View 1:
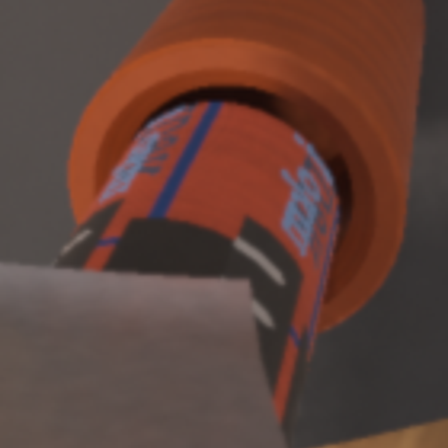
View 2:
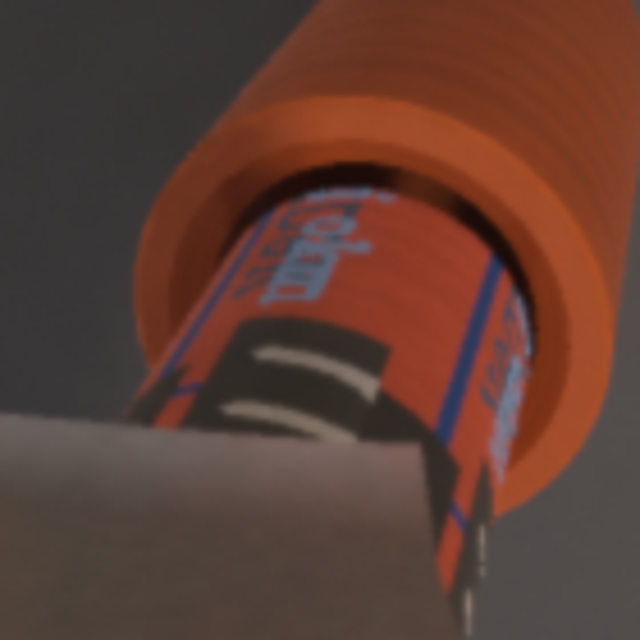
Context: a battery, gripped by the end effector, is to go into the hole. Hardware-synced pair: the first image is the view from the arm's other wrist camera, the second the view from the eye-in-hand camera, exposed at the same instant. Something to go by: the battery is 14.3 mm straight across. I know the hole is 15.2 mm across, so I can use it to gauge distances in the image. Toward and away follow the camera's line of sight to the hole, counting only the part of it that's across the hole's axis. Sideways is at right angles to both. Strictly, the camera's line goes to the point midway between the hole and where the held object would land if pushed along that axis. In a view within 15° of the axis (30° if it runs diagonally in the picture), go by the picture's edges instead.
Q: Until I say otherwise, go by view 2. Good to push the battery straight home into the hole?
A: Yes. It's lined up and straight, so guide it straight in.

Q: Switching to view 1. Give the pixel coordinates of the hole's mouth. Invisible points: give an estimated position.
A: [232, 203]

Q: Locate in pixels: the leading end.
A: [227, 204]

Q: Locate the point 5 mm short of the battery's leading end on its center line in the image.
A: [212, 240]

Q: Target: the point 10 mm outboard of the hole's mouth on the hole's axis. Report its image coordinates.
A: [201, 280]

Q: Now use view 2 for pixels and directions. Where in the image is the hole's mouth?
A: [365, 332]

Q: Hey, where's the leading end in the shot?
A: [371, 334]

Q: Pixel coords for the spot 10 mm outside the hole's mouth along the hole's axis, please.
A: [317, 442]

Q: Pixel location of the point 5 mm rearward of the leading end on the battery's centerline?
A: [348, 386]

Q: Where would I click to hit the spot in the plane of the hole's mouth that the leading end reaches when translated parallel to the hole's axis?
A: [371, 333]

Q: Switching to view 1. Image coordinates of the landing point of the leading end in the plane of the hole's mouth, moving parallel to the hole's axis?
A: [227, 203]
